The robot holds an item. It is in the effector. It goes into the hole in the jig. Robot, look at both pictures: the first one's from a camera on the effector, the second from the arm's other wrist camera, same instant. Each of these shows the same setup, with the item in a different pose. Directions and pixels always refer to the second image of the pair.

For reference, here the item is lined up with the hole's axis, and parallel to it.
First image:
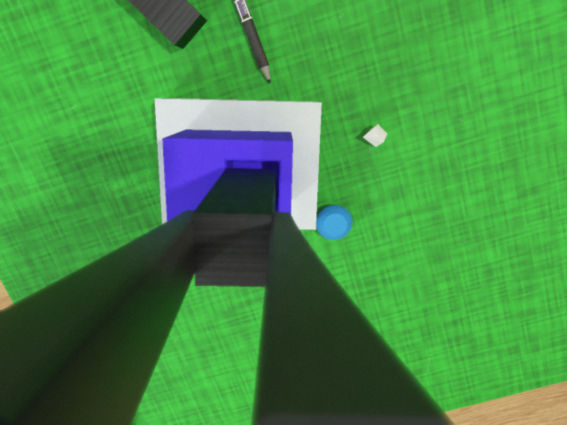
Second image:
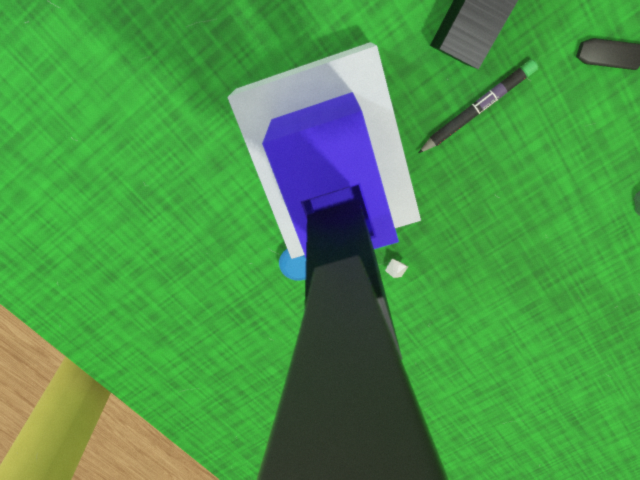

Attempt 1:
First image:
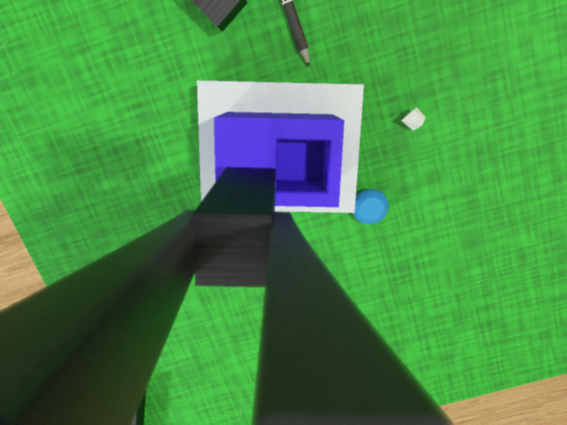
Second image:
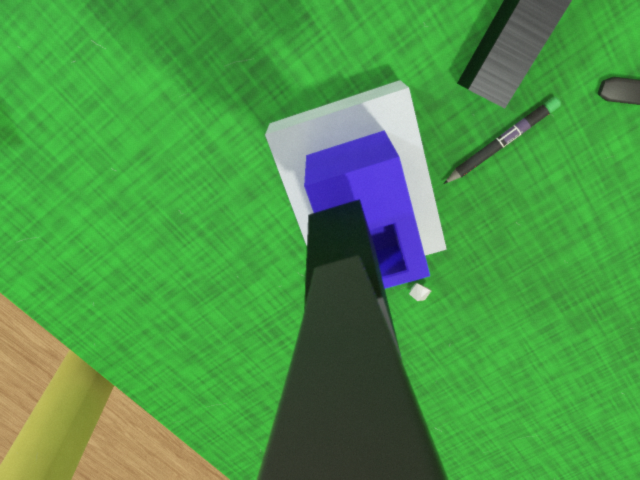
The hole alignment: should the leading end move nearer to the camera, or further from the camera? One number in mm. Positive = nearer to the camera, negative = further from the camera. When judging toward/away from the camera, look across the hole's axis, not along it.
-26.0

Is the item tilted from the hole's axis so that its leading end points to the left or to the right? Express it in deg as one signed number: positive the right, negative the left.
0

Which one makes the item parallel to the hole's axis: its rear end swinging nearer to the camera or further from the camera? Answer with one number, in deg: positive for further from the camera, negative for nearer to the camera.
0

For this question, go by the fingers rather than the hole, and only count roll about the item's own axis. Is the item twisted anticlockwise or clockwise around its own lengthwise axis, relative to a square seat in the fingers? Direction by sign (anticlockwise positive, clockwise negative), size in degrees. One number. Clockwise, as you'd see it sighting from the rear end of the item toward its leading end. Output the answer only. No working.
0
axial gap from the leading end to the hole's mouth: 16.9 mm
